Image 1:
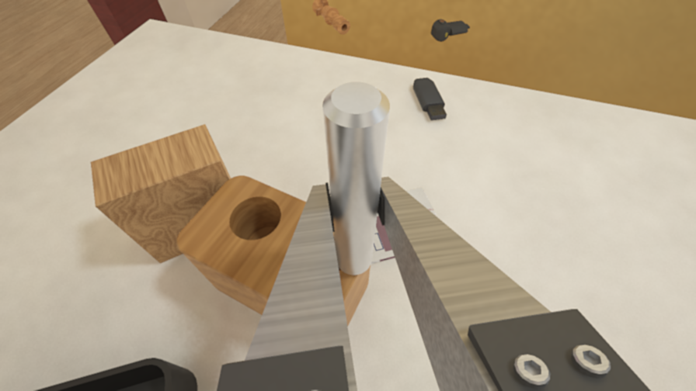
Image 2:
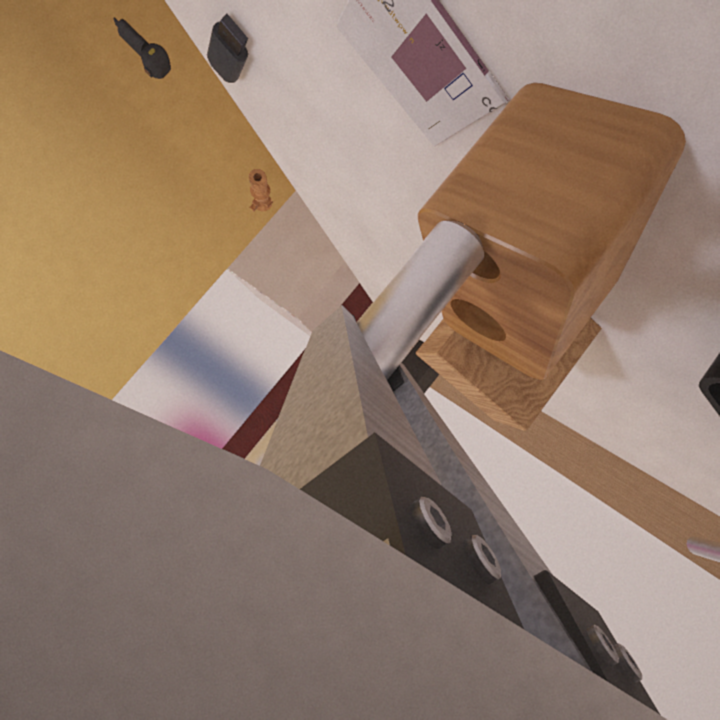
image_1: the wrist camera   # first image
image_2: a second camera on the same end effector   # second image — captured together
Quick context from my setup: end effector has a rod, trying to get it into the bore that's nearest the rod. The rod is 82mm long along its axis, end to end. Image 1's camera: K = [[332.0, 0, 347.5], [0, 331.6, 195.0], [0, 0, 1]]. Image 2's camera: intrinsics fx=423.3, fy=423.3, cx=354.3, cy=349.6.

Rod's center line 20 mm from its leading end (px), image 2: (416, 295)
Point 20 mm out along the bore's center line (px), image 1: (327, 229)
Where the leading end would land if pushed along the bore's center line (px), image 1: (353, 260)
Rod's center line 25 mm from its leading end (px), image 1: (354, 230)
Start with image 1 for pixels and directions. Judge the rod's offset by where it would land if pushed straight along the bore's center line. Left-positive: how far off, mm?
-10 mm
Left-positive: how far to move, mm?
10 mm
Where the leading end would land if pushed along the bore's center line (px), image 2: (464, 236)
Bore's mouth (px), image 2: (471, 260)
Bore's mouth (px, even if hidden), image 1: (330, 253)
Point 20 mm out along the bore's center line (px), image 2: (427, 316)
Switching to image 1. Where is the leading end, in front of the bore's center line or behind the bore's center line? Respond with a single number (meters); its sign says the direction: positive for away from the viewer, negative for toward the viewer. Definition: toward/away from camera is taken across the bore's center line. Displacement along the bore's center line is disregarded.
-0.004
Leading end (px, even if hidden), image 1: (353, 259)
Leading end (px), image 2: (464, 236)
